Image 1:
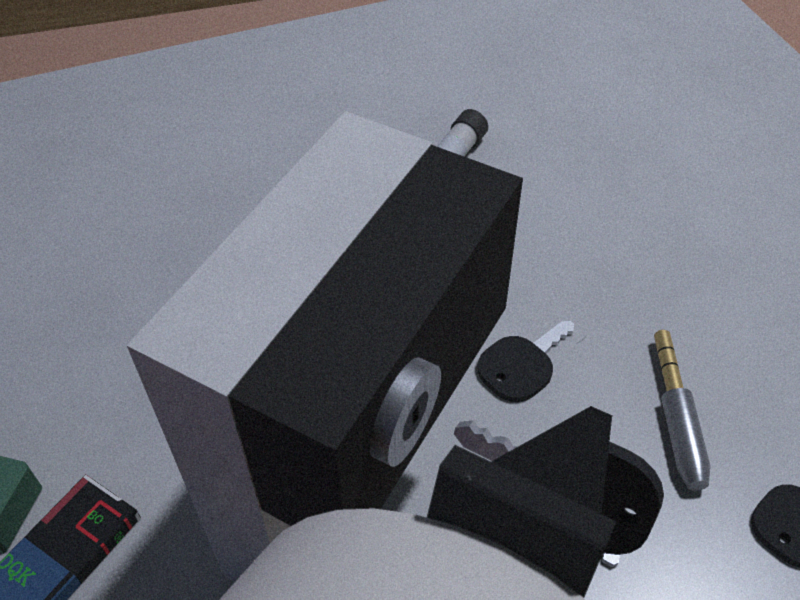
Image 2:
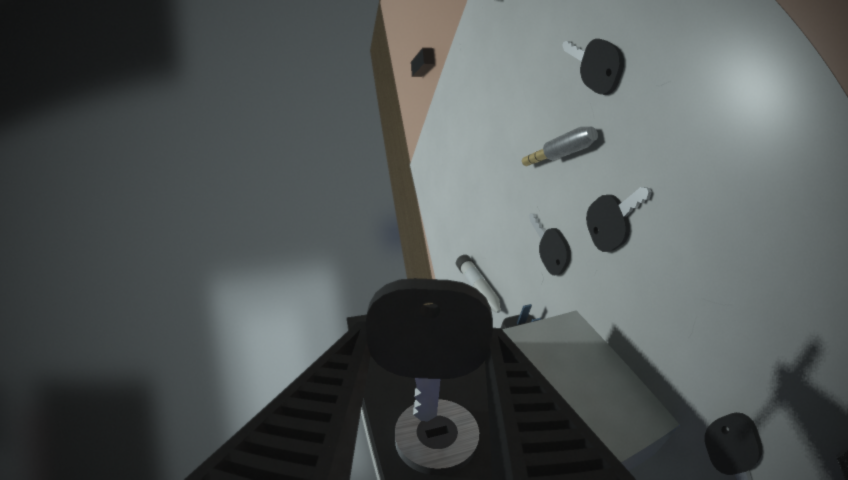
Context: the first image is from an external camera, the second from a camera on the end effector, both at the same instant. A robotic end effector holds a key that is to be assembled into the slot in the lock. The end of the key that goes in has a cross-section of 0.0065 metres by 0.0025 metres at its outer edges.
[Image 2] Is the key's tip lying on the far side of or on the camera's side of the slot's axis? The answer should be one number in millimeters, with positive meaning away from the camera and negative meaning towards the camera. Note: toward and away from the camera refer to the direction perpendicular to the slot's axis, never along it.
-2.2

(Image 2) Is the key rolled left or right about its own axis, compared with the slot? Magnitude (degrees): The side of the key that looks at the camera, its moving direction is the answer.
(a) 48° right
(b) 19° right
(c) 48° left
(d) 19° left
d

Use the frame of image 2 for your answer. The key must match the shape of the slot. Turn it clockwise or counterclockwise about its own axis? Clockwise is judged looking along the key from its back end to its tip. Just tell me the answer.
counterclockwise
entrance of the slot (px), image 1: (415, 416)
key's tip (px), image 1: (456, 427)
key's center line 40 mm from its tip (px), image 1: (625, 508)
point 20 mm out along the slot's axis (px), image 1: (493, 453)
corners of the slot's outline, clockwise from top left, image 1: (418, 403), (418, 419), (412, 428), (412, 412)
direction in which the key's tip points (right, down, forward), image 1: [-0.87, -0.38, 0.32]
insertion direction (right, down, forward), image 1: [-0.87, -0.38, 0.32]
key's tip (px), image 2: (424, 417)
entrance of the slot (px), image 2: (437, 431)
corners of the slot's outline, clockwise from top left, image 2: (424, 430), (446, 425), (449, 432), (427, 438)
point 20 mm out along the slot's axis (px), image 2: (441, 393)
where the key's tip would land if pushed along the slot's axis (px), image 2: (423, 436)
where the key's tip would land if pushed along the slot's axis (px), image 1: (414, 407)

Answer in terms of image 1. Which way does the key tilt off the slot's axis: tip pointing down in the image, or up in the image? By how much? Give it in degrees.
0°

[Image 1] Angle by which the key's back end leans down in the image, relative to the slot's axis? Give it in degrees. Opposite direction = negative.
0
